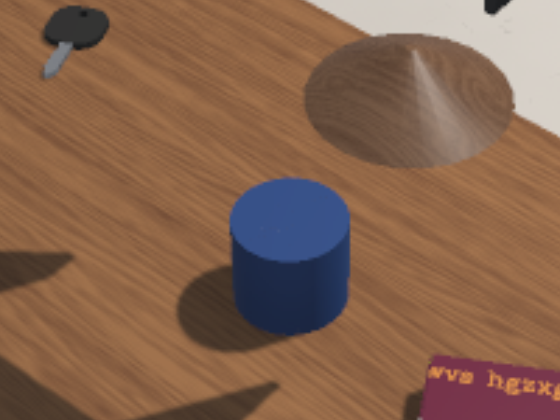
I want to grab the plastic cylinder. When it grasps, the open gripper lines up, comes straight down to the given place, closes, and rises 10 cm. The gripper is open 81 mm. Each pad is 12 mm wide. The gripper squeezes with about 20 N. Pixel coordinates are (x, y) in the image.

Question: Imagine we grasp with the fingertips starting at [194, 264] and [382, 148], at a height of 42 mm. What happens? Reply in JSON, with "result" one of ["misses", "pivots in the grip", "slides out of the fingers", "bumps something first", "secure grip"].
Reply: {"result": "misses"}
